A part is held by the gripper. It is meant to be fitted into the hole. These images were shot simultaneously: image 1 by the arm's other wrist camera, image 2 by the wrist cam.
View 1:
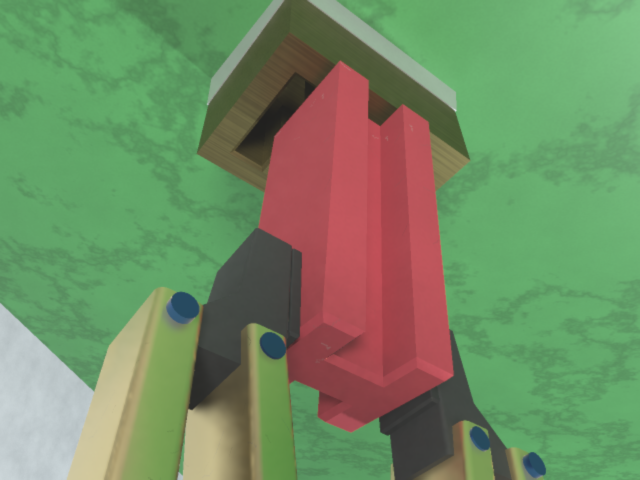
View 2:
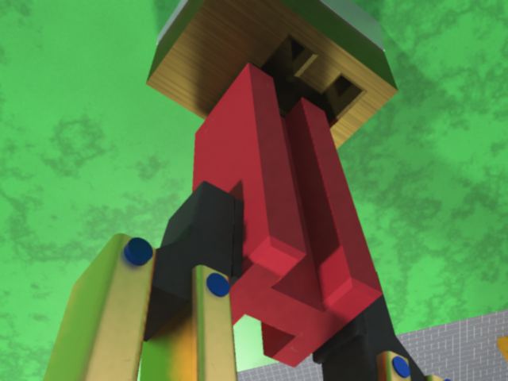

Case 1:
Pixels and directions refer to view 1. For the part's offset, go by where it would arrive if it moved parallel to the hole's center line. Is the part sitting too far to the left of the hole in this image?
No

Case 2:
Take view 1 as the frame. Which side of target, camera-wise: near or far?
Near.

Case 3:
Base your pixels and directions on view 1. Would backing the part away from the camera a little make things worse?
No

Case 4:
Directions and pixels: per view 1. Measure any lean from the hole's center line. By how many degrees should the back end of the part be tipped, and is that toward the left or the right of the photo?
4°, toward the right.

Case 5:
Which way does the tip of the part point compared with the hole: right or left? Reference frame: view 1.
Right

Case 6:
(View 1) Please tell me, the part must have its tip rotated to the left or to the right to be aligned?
To the left.

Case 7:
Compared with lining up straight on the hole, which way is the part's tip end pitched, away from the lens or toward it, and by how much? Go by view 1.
Toward the lens, 4°

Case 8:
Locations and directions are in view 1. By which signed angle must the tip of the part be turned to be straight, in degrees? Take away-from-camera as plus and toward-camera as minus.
+4°

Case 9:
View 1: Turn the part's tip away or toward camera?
away
